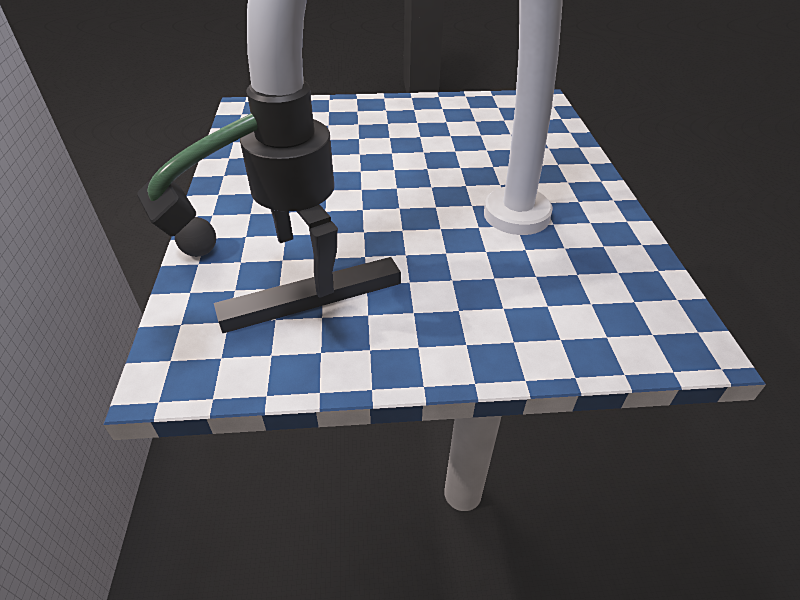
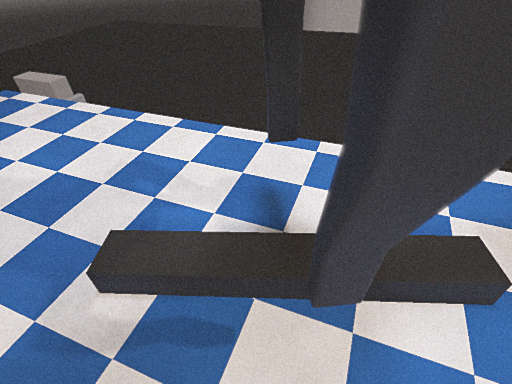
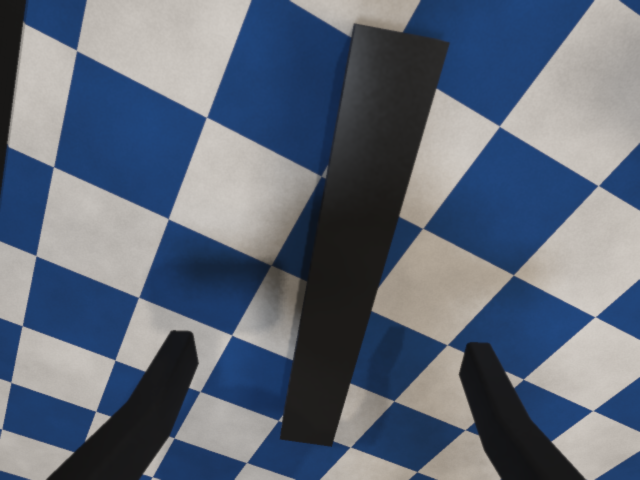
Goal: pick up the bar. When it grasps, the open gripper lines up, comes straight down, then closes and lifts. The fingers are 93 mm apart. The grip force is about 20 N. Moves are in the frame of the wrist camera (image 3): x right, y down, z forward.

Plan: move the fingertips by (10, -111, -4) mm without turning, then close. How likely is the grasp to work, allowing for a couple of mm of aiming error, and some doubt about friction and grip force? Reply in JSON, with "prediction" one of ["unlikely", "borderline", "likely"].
{"prediction": "likely"}

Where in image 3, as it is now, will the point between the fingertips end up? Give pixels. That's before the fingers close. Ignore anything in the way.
(356, 30)

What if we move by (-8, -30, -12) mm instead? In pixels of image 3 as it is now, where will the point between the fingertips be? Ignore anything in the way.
(302, 271)

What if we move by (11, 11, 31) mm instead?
(353, 361)

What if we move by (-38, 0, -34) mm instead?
(186, 390)

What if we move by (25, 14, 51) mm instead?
(378, 354)
